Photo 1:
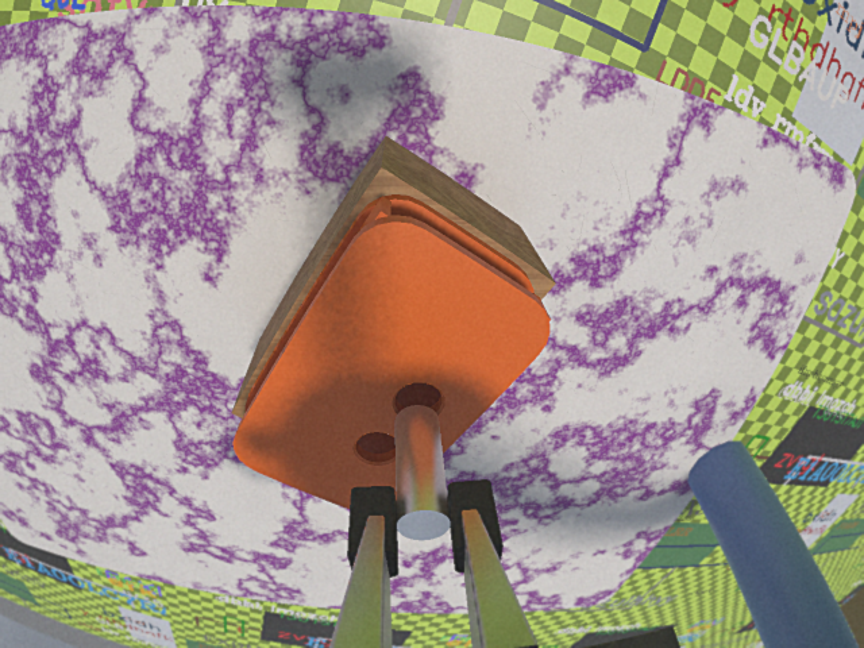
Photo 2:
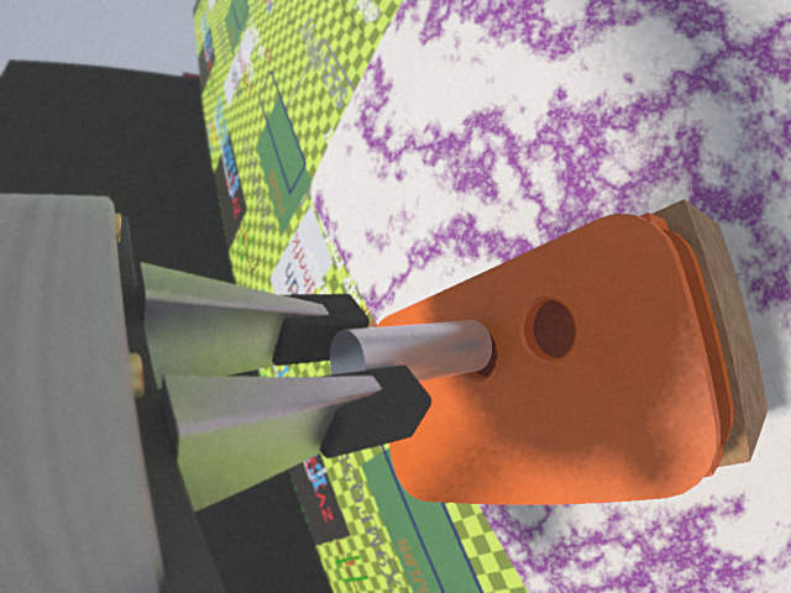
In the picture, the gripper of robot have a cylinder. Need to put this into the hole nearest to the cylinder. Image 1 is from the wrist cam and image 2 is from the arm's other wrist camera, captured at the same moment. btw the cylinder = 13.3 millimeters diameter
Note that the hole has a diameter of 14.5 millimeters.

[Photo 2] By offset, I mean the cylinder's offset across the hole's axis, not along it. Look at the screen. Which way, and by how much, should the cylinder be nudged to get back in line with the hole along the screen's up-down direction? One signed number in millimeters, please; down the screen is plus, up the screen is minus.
+2.0 mm
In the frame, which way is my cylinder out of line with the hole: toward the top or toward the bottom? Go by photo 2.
top
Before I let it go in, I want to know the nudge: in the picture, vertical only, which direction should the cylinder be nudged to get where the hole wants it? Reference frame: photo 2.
Down
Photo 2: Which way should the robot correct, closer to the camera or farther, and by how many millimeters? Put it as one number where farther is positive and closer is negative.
+3.4 mm
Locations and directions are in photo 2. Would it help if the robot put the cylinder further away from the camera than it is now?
Yes
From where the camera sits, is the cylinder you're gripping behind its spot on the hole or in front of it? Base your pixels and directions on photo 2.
In front
